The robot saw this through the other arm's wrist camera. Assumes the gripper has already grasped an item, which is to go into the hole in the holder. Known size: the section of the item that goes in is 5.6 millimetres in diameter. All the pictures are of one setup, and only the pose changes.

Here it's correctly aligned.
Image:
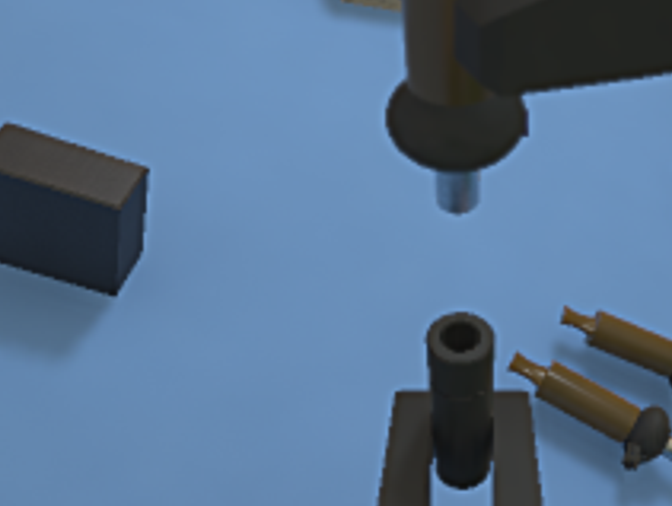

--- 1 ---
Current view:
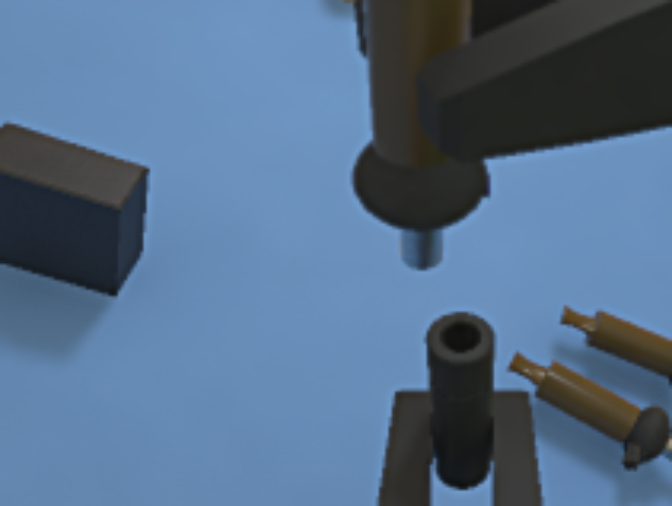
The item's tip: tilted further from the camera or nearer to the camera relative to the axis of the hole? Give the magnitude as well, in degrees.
Nearer, 4 degrees
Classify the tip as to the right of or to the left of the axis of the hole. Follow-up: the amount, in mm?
Left, 4.9 mm
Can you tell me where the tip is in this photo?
x=422, y=256
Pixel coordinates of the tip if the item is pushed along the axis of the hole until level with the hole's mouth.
x=428, y=351
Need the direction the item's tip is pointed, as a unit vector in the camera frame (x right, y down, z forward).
[-0.03, 0.70, 0.71]

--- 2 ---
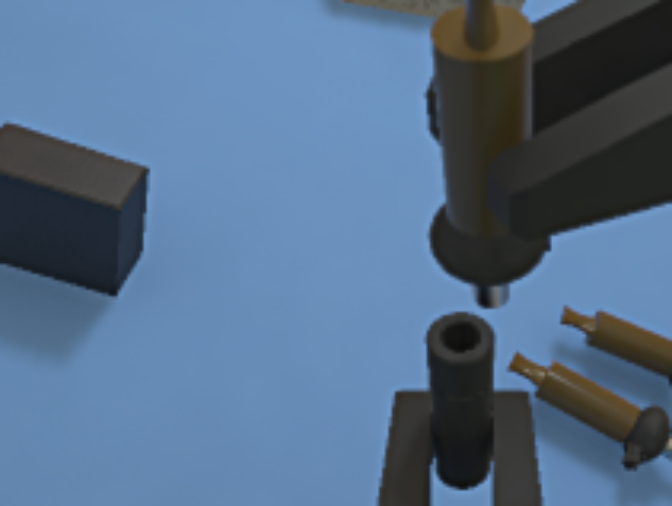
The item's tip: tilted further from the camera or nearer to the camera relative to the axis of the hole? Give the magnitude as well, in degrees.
Further, 2 degrees
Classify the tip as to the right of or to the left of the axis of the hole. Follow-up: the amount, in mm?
Right, 4.6 mm
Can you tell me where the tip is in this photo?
x=491, y=295
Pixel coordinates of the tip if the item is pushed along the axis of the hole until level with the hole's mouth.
x=490, y=325
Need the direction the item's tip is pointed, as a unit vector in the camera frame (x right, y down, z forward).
[0.04, 0.62, 0.78]

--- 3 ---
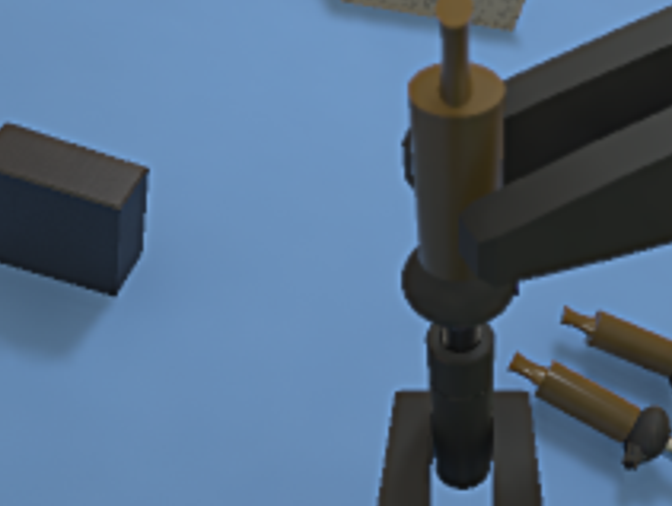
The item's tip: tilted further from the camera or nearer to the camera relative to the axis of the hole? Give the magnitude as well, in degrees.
0 degrees
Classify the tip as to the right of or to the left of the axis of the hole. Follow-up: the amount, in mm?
0.0 mm
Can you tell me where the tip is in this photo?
x=460, y=336
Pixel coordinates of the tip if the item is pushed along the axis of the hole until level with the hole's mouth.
x=460, y=336
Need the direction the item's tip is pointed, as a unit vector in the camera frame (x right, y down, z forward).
[0.00, 0.65, 0.76]

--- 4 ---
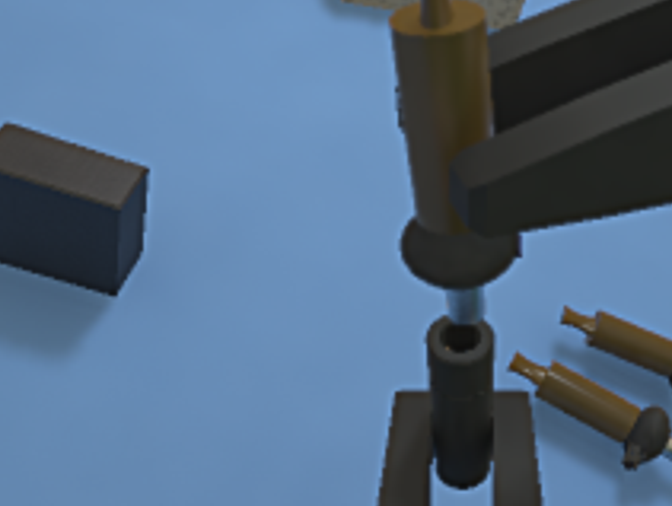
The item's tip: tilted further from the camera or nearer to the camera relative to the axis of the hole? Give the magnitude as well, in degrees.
Nearer, 8 degrees
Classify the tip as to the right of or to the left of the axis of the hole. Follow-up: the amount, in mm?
Right, 1.0 mm
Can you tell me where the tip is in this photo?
x=466, y=313
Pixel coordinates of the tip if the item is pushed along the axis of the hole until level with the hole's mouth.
x=467, y=339
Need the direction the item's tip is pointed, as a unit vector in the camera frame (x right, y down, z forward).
[0.07, 0.75, 0.65]

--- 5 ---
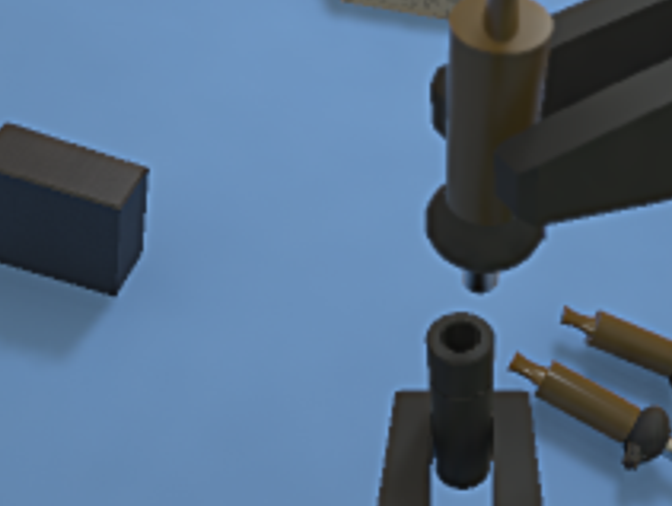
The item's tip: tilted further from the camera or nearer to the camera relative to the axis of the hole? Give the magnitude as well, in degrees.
Further, 5 degrees
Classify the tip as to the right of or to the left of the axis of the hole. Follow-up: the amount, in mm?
Right, 3.0 mm
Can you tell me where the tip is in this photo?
x=479, y=279
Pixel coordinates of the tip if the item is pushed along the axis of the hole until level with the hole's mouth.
x=479, y=315
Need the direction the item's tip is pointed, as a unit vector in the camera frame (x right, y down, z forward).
[-0.04, 0.58, 0.81]

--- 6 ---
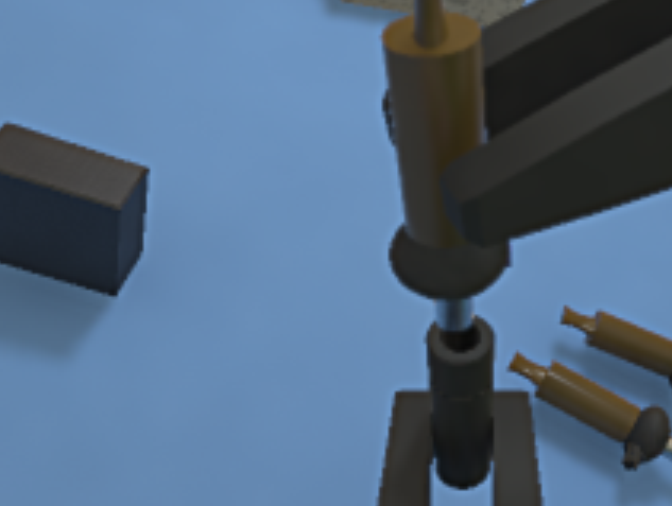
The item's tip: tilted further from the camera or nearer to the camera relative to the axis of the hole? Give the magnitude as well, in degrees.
Nearer, 5 degrees
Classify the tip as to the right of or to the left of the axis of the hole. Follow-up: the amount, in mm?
Left, 0.8 mm
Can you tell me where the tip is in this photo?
x=454, y=318
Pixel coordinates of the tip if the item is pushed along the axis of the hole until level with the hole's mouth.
x=455, y=342
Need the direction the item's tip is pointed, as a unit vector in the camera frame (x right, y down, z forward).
[0.04, 0.71, 0.70]
